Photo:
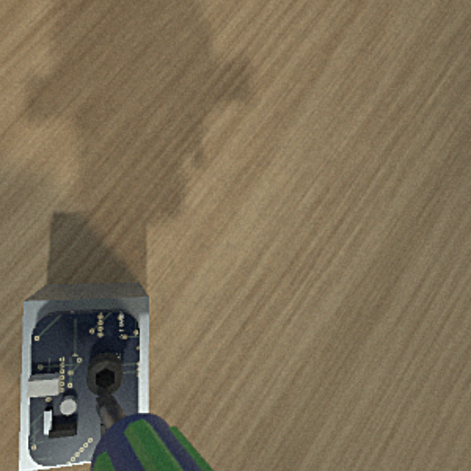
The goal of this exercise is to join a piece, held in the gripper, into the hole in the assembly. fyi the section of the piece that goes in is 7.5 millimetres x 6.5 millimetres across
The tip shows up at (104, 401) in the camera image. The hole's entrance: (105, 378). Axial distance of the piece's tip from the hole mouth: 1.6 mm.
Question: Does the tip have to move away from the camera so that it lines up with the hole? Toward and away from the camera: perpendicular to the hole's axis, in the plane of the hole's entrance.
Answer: No
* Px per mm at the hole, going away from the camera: 2.7
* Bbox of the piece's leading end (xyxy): [96, 393, 111, 409]
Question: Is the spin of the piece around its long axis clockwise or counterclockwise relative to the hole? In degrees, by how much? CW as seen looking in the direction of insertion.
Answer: Counterclockwise, 0.5°
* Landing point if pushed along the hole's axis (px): (104, 399)
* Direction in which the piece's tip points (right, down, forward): [-0.46, 0.03, 0.89]
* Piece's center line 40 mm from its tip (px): (133, 455)
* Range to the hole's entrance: 16.5 cm
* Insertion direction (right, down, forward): [-0.25, 0.05, 0.97]
